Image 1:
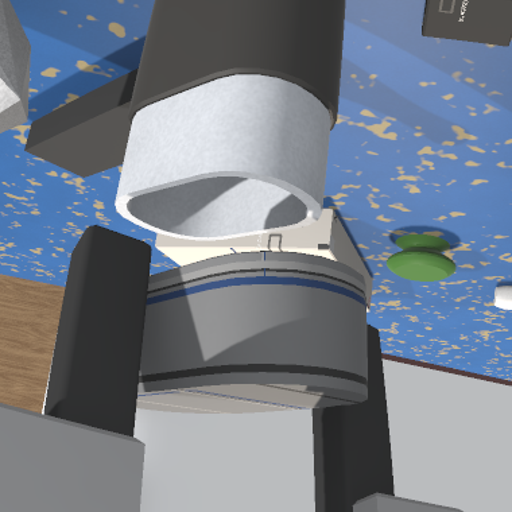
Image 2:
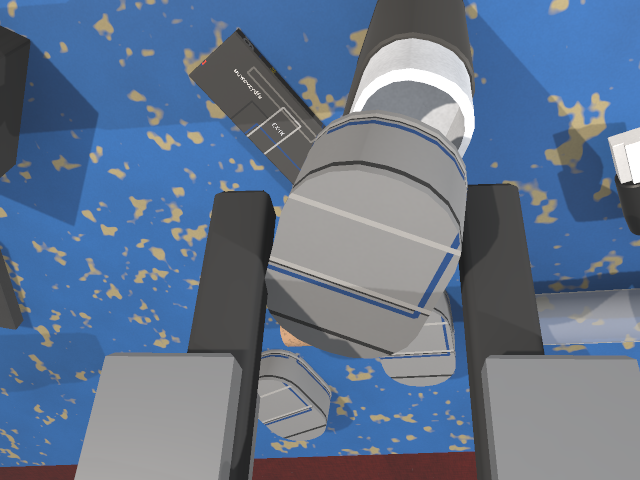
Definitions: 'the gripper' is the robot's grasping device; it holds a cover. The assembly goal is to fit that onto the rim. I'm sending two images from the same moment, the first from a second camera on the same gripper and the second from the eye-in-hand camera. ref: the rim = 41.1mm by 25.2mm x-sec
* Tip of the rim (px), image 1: [213, 210]
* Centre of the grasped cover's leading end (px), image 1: [233, 290]
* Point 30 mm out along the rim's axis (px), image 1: [187, 373]
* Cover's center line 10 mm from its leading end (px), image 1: [232, 347]
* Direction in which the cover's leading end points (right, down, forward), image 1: [0.04, -0.98, 0.21]
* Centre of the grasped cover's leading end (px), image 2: [371, 211]
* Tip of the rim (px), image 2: [397, 159]
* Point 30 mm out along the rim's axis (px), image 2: [389, 242]
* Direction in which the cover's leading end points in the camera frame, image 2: [0.24, -0.65, 0.72]
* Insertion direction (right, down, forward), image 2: [0.15, -0.59, 0.79]
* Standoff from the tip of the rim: 14.8 mm
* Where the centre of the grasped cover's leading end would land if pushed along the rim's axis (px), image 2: [377, 175]
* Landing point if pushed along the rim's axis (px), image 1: [245, 212]
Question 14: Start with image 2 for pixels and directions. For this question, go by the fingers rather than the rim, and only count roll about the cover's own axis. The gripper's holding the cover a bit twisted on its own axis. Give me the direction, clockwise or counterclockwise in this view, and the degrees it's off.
Clockwise, 19°
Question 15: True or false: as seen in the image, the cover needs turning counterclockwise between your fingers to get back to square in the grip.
True
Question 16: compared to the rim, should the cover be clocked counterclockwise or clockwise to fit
clockwise
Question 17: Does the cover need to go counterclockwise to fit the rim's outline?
No
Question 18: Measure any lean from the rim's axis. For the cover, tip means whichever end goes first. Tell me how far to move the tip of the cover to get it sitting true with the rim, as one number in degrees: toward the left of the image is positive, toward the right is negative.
5°
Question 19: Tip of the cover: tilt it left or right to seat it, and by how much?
Left by 5°
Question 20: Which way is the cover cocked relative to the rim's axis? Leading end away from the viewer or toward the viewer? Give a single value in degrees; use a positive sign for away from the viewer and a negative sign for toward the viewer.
-5
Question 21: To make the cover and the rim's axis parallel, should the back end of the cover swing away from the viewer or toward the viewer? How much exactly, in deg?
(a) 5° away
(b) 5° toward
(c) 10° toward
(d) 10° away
b
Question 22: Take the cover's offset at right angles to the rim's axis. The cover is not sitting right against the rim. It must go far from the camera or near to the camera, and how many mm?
Near to the camera, by 4.3 mm.
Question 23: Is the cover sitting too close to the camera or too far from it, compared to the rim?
Too far
